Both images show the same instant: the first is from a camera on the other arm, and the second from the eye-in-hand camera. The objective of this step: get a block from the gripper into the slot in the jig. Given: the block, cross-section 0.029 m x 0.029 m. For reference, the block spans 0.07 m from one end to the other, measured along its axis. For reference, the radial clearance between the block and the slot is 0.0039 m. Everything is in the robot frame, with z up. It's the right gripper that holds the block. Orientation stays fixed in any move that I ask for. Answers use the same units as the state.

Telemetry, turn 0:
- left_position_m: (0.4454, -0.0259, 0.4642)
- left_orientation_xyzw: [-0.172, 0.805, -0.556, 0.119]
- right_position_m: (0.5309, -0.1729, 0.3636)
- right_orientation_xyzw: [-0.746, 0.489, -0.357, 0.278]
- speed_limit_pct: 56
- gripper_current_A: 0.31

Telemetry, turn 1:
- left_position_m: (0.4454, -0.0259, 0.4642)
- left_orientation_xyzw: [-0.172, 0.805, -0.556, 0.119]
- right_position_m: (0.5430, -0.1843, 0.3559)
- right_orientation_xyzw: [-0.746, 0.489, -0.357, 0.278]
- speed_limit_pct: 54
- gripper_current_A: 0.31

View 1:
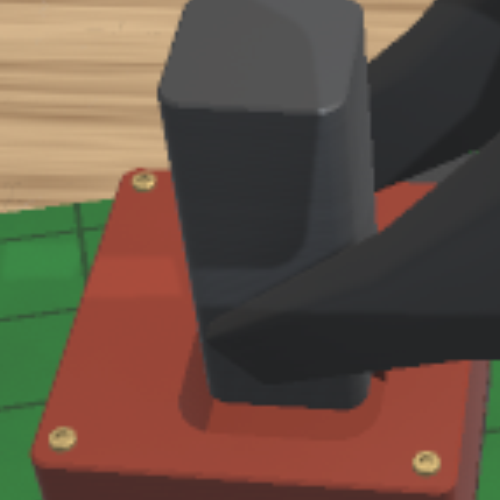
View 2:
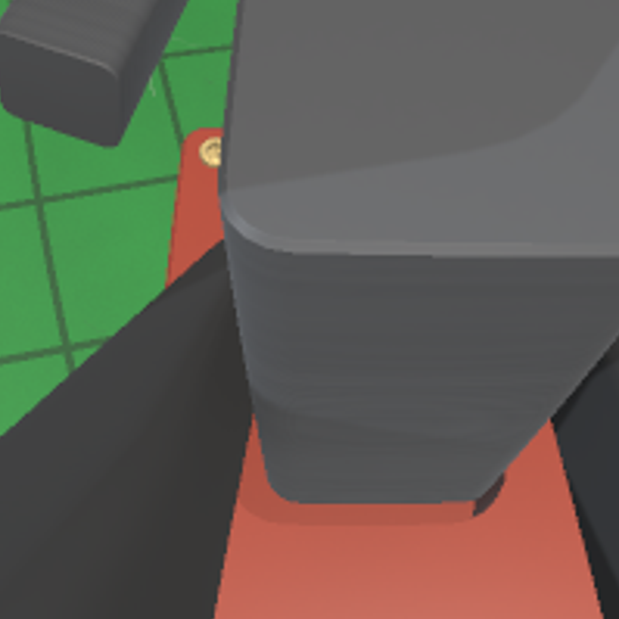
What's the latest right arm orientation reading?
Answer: [-0.746, 0.489, -0.357, 0.278]
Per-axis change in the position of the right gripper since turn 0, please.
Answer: (0.0121, -0.0114, -0.0077)
